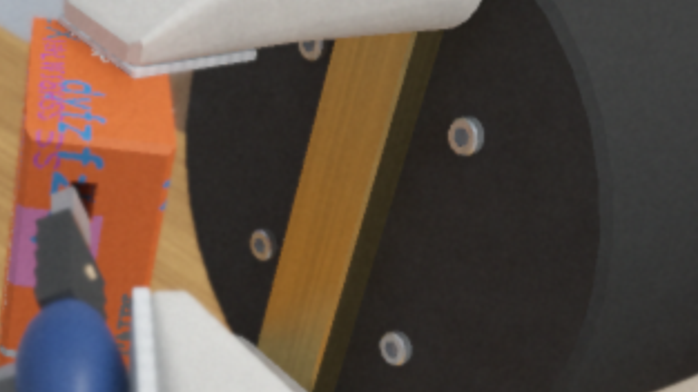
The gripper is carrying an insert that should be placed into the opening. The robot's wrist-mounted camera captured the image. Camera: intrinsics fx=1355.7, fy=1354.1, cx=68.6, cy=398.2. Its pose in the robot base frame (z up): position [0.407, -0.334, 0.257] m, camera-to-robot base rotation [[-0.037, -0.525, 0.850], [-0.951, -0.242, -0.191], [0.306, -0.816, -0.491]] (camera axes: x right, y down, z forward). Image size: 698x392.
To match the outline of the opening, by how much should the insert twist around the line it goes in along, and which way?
Clockwise, 30°.
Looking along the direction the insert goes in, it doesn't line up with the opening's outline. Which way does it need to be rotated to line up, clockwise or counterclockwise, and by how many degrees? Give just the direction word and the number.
clockwise 30
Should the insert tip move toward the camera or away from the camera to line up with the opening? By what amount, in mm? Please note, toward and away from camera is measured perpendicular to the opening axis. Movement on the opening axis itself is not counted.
Away, 8 mm
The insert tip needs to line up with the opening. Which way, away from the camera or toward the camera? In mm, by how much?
Away, 8 mm
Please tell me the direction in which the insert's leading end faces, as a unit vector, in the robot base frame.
[1.00, 0.00, 0.09]
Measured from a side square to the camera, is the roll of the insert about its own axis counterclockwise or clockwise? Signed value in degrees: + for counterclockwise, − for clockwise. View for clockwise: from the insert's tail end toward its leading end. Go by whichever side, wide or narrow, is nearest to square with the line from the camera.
22
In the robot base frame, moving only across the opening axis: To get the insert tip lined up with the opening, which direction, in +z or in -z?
-z
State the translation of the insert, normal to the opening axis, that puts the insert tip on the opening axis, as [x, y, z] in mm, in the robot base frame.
[0.7, -3.4, -7.2]
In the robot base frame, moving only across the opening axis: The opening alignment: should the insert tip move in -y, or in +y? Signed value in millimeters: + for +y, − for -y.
-3
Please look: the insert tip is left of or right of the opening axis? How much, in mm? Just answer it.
Left, 1 mm
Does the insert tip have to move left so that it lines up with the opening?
No
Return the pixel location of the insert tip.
(70, 206)
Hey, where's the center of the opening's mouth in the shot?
(80, 201)
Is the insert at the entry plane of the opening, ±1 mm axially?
No
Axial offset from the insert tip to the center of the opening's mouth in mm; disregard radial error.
15 mm
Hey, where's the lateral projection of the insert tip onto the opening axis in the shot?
(81, 280)
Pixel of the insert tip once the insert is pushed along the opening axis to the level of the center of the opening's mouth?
(71, 131)
